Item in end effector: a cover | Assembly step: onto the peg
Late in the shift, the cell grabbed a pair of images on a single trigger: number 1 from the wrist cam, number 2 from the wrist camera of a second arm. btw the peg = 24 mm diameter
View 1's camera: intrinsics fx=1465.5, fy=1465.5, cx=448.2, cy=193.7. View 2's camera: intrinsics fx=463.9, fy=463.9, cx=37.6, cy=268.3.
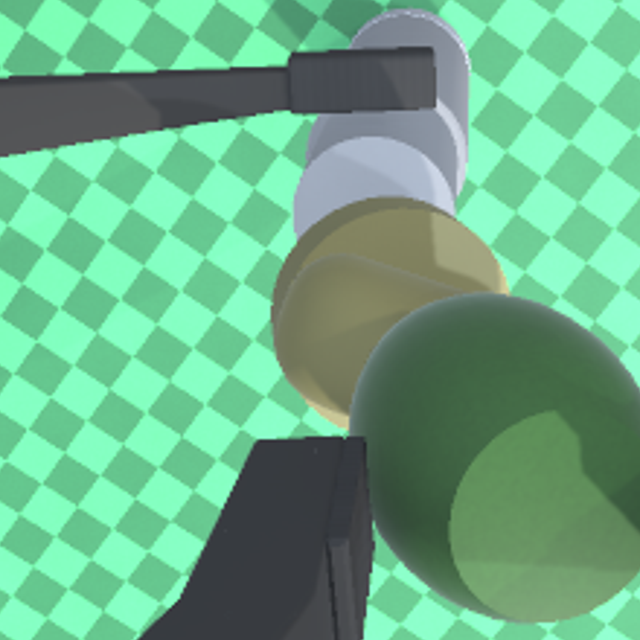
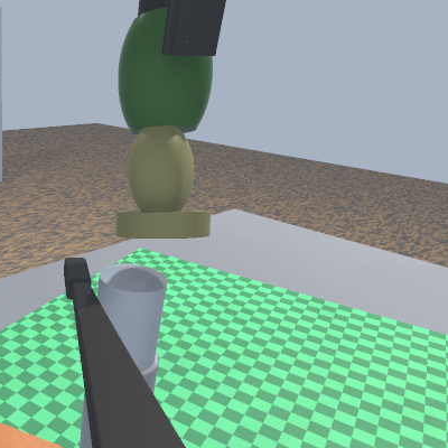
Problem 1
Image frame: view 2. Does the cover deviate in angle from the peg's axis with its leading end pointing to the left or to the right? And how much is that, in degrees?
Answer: 7° right
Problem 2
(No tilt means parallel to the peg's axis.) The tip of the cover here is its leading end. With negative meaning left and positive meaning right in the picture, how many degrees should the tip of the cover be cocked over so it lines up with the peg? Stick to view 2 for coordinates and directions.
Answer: -7°
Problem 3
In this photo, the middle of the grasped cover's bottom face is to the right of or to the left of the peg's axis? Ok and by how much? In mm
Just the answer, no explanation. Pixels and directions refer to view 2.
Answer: 7.9 mm right
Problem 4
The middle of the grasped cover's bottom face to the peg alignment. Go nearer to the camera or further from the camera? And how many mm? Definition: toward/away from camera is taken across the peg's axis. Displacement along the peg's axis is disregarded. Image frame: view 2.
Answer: 4.2 mm nearer
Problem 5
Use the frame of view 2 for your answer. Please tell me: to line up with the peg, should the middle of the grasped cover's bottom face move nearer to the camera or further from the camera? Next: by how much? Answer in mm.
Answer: 4.2 mm nearer
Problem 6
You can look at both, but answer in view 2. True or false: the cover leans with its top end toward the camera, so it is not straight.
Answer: False
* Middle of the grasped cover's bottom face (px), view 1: (384, 307)
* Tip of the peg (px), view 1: (373, 216)
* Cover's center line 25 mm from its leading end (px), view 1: (431, 364)
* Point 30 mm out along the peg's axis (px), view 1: (357, 283)
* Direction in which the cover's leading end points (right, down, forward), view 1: [-0.27, -0.20, 0.94]
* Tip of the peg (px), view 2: (132, 277)
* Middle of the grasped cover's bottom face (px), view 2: (161, 235)
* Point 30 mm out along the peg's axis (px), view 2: (143, 195)
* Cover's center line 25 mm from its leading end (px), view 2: (162, 162)
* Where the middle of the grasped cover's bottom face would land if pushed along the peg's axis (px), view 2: (155, 275)
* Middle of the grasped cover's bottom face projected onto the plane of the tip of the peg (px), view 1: (390, 271)
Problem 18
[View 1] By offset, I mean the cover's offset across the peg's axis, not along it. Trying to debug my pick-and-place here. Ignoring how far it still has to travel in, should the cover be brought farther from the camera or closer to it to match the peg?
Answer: Closer
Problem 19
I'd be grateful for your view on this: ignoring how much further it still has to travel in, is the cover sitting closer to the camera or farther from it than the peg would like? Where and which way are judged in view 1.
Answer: farther
